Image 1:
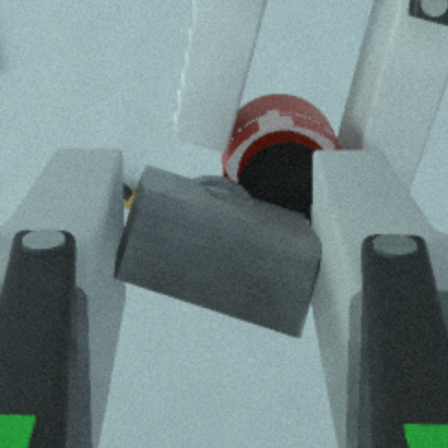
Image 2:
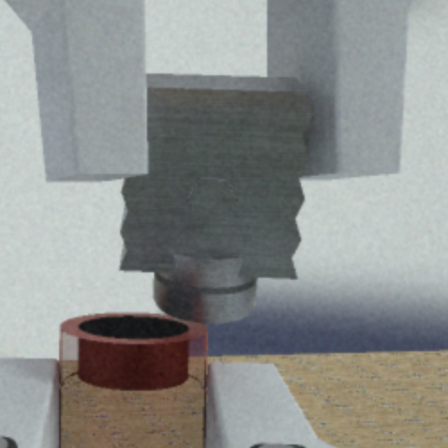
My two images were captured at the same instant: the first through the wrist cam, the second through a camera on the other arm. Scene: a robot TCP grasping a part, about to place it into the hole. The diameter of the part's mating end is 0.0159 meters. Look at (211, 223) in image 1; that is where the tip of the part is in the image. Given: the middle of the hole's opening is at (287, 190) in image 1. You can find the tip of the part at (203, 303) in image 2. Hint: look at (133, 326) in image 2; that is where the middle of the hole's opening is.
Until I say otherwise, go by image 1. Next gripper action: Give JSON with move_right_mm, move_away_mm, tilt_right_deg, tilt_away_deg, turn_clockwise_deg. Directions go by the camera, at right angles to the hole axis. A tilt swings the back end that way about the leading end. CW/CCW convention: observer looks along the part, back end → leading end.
{"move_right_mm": 13.0, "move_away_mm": -3.9, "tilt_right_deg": -3, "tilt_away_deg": 12, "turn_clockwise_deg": 0}
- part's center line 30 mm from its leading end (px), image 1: (218, 255)
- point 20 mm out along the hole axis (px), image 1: (297, 235)
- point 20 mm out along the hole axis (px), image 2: (135, 191)
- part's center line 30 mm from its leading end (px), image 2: (214, 114)
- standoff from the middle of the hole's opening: 2.2 mm
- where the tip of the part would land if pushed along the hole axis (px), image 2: (203, 317)
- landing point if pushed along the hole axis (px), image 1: (211, 218)

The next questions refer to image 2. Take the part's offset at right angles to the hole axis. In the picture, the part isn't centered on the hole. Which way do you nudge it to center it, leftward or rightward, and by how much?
Leftward, 10.6 mm

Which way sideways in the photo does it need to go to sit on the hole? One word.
left
